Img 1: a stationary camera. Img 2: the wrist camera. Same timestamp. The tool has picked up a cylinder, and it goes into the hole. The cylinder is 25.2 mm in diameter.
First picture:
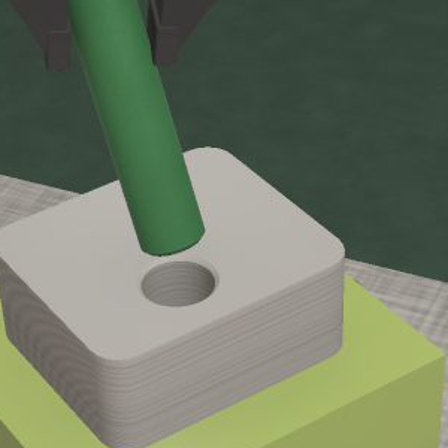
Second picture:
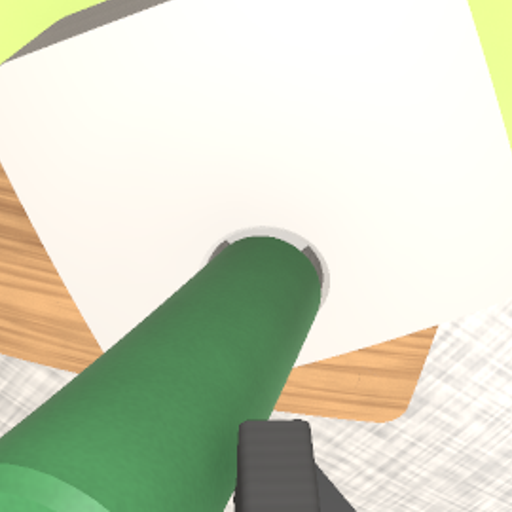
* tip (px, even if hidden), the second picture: [264, 288]
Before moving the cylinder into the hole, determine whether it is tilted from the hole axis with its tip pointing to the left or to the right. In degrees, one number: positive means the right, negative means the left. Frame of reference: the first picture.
+12
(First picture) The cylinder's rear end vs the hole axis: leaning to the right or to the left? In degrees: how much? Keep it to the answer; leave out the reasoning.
left, 12 degrees
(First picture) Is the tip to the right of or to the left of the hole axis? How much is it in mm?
left, 0.5 mm
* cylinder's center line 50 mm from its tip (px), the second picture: [197, 378]
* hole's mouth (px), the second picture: [263, 282]
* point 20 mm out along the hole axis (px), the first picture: [175, 238]
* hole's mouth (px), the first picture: [177, 280]
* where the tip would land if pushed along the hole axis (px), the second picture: [267, 259]
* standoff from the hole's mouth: 12.6 mm
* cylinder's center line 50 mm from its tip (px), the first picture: [136, 120]
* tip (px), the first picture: [174, 243]
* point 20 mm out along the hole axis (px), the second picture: [259, 332]
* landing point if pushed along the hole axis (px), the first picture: [176, 269]
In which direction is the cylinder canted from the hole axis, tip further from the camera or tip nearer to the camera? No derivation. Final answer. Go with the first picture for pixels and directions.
nearer
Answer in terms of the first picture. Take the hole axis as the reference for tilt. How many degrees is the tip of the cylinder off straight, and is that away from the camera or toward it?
15°, toward the camera
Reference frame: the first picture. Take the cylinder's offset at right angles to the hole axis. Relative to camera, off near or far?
Far
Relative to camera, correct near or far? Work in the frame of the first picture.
Near
